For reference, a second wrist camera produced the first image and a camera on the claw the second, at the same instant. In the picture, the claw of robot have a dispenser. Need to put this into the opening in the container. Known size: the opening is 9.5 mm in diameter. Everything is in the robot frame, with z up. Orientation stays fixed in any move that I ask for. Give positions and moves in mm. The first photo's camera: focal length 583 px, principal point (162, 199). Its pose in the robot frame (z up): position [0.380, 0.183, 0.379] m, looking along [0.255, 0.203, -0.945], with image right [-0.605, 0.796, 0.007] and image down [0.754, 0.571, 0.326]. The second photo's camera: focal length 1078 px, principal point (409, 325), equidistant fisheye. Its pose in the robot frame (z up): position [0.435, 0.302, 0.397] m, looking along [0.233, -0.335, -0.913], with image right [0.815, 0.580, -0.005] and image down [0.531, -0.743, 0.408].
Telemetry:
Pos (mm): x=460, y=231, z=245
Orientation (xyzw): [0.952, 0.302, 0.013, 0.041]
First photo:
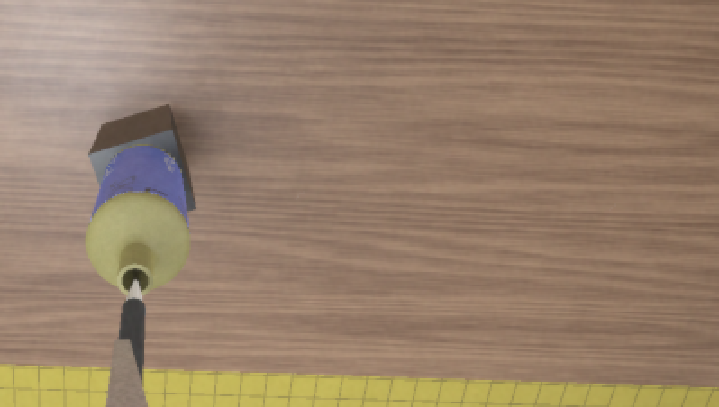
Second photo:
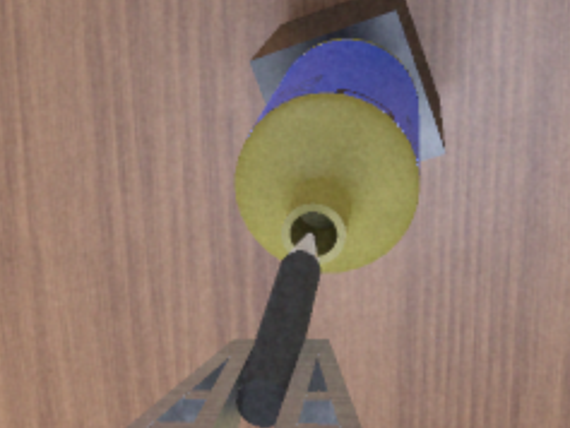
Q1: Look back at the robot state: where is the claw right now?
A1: x=460, y=231, z=245
